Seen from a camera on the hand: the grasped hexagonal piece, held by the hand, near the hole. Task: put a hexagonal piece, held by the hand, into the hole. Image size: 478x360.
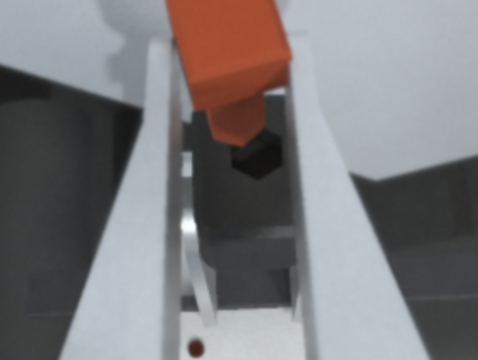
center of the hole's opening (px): (256, 151)
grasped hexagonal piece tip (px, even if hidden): (235, 120)
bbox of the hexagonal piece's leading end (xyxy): [211, 98, 259, 143]
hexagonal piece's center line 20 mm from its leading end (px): (231, 71)
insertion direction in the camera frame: [0.02, 0.37, 0.93]
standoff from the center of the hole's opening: 0.0274 m
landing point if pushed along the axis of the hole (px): (238, 170)
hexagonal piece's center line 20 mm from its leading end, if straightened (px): (232, 72)
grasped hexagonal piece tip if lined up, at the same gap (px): (256, 99)

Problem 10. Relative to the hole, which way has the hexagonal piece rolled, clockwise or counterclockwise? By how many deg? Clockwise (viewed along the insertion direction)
counterclockwise, 13°

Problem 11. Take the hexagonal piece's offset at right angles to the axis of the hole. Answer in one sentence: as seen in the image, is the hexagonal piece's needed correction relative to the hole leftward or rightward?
Its needed correction is rightward.

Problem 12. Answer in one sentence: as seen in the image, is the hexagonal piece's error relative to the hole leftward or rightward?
Its error is leftward.

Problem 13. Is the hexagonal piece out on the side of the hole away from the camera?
No

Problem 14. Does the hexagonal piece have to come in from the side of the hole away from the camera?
No
